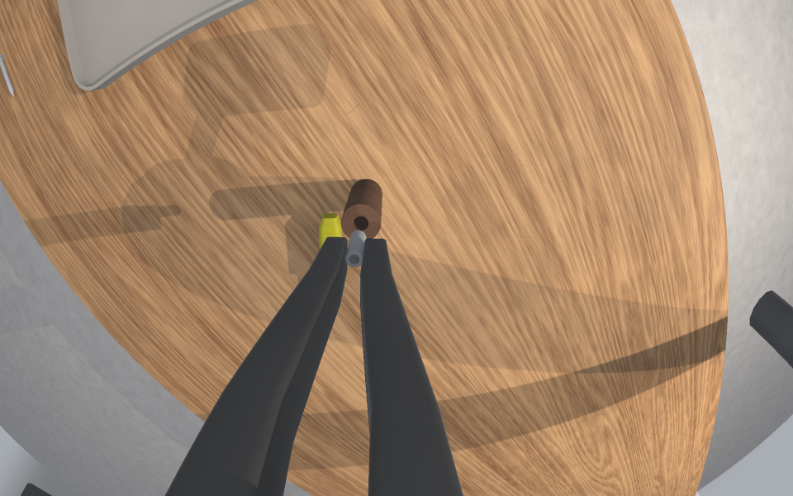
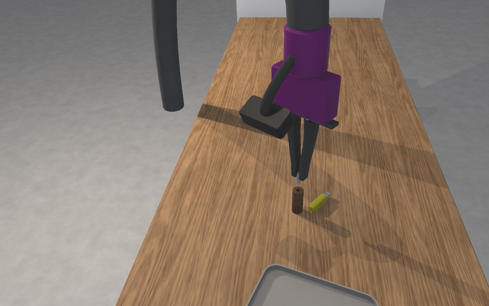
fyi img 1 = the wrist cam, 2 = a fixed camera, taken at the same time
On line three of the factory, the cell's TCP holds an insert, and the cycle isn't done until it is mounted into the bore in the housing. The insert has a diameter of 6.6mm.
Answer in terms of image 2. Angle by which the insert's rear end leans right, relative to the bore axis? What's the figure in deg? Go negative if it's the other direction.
0
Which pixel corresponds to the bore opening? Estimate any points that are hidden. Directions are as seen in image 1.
(360, 223)
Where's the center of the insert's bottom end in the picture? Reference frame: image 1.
(358, 237)
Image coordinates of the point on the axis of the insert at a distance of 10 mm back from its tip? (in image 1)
(356, 247)
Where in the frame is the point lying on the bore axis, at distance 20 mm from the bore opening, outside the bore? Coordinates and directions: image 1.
(357, 241)
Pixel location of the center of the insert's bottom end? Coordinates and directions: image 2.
(298, 182)
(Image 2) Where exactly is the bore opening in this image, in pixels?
(298, 190)
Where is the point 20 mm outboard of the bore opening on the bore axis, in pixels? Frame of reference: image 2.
(298, 180)
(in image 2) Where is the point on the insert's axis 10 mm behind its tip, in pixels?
(298, 177)
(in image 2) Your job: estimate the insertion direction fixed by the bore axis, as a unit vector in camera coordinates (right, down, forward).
[0.04, 0.81, 0.59]
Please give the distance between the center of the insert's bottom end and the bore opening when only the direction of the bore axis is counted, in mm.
16.2
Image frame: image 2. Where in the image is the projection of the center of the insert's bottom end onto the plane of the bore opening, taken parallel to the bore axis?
(298, 190)
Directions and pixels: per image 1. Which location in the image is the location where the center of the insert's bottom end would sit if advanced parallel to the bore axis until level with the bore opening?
(360, 223)
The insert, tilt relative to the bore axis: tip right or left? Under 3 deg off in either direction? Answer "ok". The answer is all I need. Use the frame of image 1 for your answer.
ok
